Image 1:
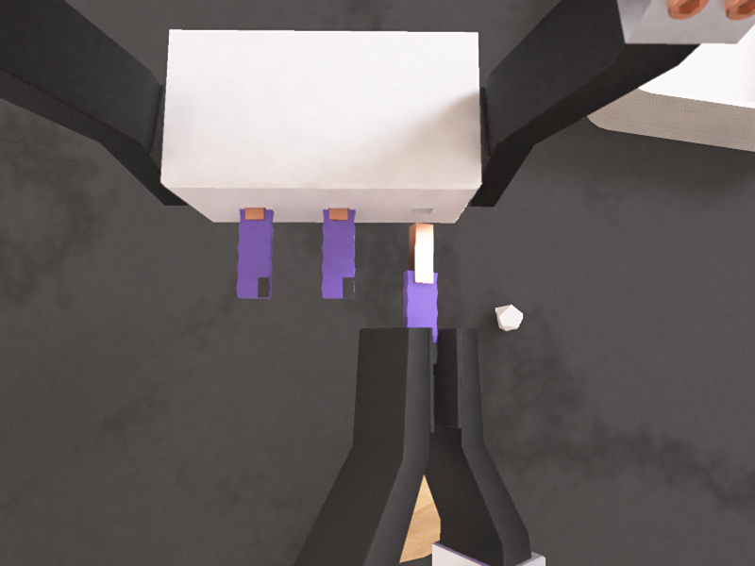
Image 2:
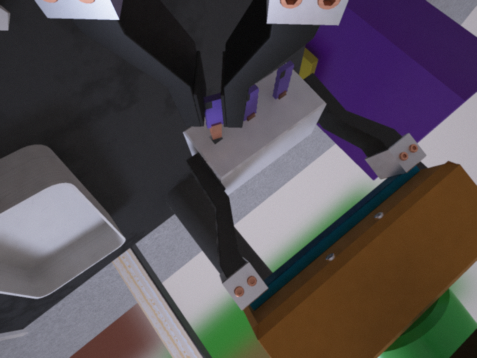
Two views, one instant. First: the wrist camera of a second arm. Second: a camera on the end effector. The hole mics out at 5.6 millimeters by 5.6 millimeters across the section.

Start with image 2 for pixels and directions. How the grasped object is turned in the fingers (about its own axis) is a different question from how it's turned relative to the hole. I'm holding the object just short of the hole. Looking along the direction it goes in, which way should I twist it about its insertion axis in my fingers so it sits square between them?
Clockwise
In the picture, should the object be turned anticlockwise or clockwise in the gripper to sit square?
clockwise
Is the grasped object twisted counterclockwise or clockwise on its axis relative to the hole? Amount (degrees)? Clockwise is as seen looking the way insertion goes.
18 deg clockwise
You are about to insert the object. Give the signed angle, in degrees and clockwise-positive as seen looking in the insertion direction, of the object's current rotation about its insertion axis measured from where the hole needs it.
+18°
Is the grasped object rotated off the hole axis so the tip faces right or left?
left
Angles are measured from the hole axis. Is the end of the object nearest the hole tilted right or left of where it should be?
left
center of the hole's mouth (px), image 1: [421, 211]
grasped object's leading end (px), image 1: [420, 225]
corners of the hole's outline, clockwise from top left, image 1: [411, 208], [432, 208], [430, 213], [410, 213]
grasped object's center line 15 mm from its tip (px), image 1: [420, 280]
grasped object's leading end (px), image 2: [215, 134]
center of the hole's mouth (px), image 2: [216, 137]
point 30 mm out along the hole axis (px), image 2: [211, 109]
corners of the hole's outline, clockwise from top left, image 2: [208, 136], [217, 131], [223, 138], [214, 144]
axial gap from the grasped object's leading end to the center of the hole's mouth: 4.1 mm
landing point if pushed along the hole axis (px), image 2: [216, 137]
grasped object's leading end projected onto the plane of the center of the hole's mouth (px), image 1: [420, 211]
